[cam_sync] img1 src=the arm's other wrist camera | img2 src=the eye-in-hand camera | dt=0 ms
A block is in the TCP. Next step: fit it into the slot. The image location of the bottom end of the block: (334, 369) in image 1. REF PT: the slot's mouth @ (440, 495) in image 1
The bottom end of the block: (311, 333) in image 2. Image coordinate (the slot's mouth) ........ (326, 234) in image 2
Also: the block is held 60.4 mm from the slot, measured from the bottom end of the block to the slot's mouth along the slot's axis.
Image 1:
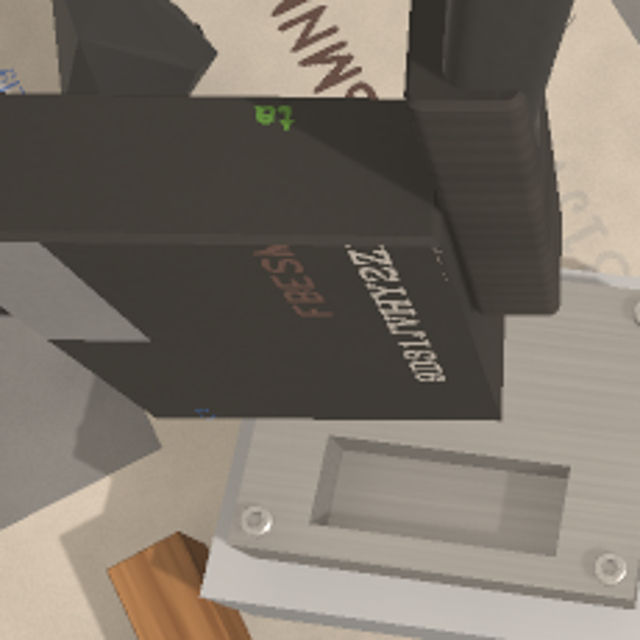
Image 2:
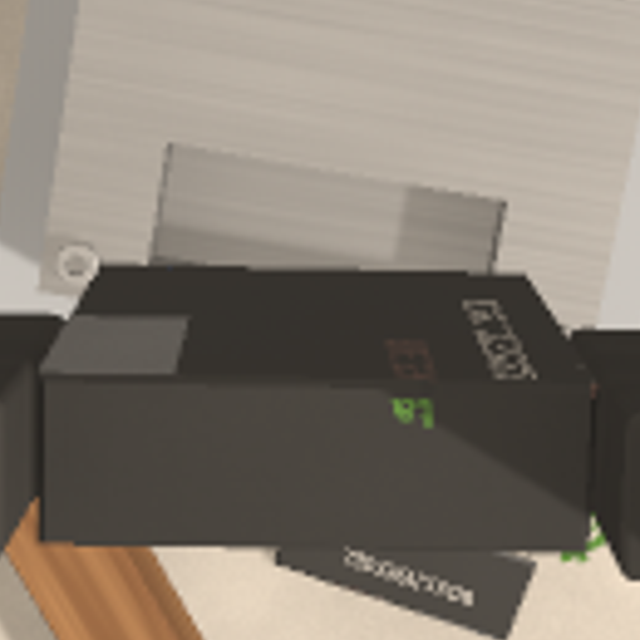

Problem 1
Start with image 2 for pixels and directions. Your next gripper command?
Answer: Tilt the block's rear end 3 degrees to the left, pivoting on its leading end. Twist it 8 degrees clockwise, as seen from its rear end. Then push it straight in.
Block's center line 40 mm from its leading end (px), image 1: (203, 193)
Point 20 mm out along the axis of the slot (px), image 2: (322, 261)
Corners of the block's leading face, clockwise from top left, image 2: (106, 268), (518, 277), (512, 397), (105, 389)
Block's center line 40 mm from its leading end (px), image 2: (316, 449)
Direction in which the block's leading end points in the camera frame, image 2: [-0.03, -0.17, 0.99]
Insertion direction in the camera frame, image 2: [0.01, -0.16, 0.99]
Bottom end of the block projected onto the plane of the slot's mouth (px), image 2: (325, 234)
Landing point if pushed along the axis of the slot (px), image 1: (439, 494)
